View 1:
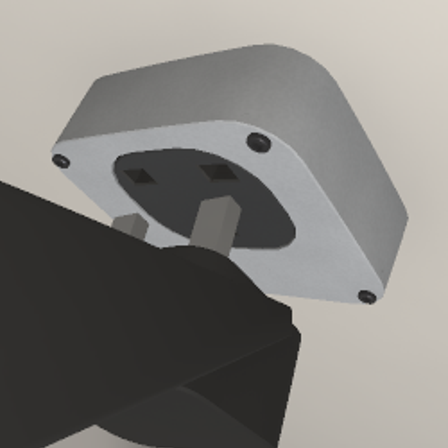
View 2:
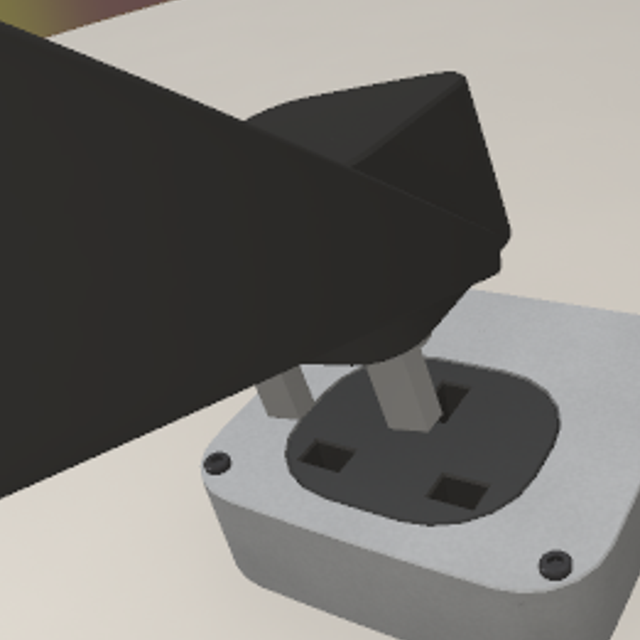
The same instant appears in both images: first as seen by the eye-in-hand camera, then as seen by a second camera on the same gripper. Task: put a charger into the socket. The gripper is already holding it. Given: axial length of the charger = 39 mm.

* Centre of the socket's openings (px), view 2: (421, 431)
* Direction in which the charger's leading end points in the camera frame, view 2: [0.33, 0.86, 0.39]

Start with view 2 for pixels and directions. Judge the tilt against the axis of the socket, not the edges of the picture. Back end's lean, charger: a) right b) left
b

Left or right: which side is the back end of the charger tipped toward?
Left

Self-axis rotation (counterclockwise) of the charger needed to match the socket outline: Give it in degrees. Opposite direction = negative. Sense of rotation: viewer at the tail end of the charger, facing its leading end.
0.0
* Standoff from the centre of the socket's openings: 8.7 mm
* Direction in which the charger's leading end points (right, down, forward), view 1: [0.26, -0.91, 0.33]
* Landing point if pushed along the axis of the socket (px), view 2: (394, 424)

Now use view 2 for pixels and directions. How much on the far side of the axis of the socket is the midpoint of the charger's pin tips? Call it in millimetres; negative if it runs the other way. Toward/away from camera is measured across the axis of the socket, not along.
2.8

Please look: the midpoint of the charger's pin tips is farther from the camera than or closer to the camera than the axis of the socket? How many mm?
Farther, 2.8 mm

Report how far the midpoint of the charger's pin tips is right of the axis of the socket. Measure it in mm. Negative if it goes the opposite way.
-3.7

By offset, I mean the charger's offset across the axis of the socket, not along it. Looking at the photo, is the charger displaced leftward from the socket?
Yes
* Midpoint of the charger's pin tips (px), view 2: (385, 379)
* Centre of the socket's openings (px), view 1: (201, 202)
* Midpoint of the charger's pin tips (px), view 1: (201, 237)
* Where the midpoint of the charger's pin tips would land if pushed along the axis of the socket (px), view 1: (218, 203)
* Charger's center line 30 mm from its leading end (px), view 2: (317, 194)
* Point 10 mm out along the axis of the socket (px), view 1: (182, 241)
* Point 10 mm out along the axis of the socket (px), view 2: (411, 378)

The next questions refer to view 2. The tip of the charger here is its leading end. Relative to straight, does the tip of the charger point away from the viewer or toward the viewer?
toward

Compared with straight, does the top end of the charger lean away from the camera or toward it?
away
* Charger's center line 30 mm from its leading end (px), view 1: (162, 374)
